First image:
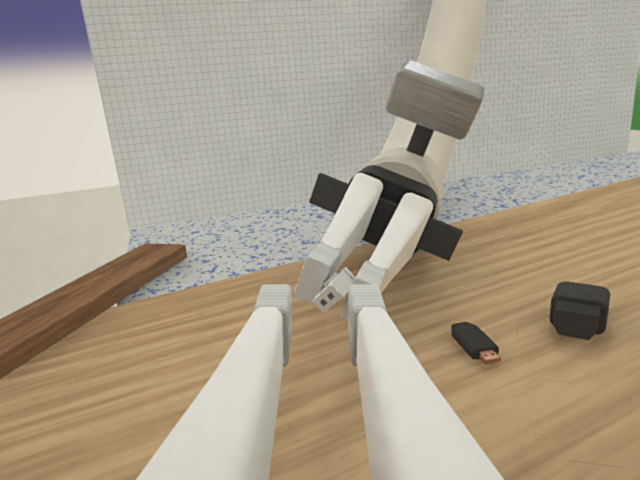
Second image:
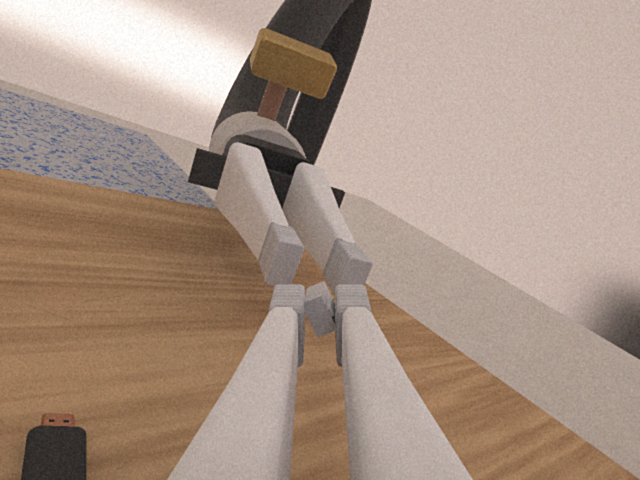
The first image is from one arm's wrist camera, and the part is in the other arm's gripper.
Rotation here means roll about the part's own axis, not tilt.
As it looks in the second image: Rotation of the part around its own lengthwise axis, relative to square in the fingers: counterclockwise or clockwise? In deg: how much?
24.5 degrees counterclockwise
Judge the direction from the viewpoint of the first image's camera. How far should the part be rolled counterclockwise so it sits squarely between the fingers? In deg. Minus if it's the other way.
24.5
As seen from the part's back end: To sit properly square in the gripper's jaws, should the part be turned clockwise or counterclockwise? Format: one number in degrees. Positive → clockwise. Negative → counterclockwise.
24.5
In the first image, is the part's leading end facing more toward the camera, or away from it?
toward
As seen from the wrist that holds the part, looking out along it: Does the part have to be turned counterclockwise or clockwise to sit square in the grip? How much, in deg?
24.5 degrees clockwise
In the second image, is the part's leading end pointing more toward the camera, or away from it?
away
